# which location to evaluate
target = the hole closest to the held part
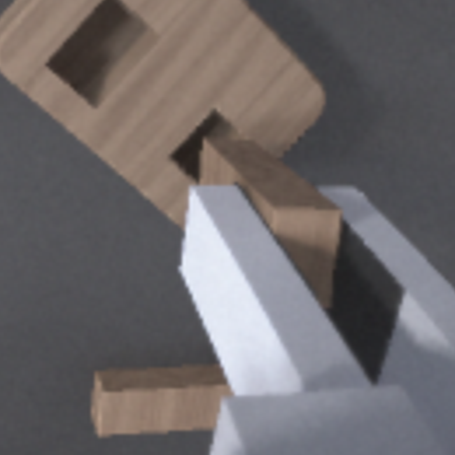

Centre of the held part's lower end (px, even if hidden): [224, 173]
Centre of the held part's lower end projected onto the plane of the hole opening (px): [204, 153]

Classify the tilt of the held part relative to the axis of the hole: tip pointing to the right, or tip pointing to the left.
Right

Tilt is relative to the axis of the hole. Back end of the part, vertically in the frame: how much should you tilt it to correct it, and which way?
6°, down
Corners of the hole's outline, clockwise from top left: [216, 108], [246, 139], [201, 187], [170, 158]
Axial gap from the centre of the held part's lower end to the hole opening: 13.3 mm

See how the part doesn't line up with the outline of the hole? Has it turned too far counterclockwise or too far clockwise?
counterclockwise

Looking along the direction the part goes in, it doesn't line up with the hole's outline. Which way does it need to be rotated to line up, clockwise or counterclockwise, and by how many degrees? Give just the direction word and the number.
clockwise 41
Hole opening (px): [208, 148]
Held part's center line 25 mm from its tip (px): [253, 205]
